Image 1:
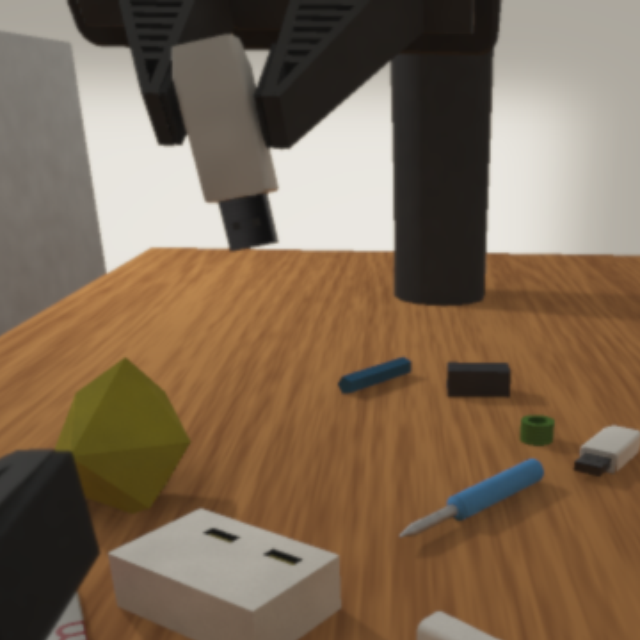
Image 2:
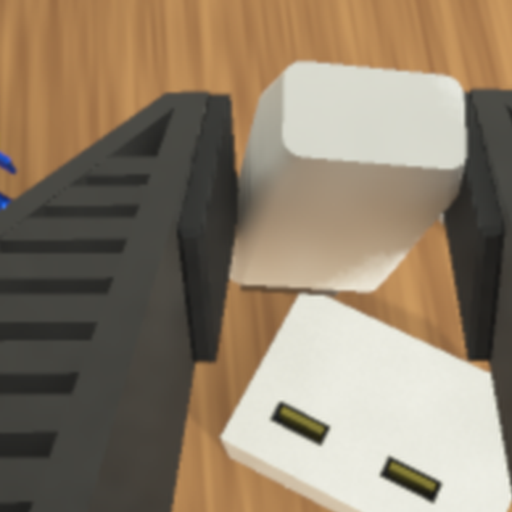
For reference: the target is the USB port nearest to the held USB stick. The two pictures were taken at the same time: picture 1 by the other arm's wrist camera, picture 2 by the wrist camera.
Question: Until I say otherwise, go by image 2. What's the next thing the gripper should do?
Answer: Tilt the held USB stick's top 12° left and 5° up in the image, pivoting on its bottom. Turn it 27° clockwise, as seen from its top. Shift the held USB stick 2 mm left and 3 mm up in the image. Then push it straight in.
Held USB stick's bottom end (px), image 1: (254, 247)
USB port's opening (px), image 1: (283, 556)
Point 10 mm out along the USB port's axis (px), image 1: (280, 527)
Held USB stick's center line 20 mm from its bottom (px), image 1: (234, 162)
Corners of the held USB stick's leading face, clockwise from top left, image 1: (229, 252), (274, 243), (279, 242), (235, 251)
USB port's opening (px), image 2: (300, 423)
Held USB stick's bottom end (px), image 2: (288, 276)
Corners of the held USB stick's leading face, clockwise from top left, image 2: (241, 256), (336, 262), (336, 297), (239, 291)
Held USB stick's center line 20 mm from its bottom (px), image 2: (317, 223)
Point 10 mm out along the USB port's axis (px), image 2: (298, 411)
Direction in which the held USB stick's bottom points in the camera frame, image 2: [-0.19, 0.36, 0.91]
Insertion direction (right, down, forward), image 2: [0.01, 0.46, 0.89]
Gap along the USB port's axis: 88 mm
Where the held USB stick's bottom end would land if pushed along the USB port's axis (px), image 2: (311, 437)
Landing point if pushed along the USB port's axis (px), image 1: (278, 551)
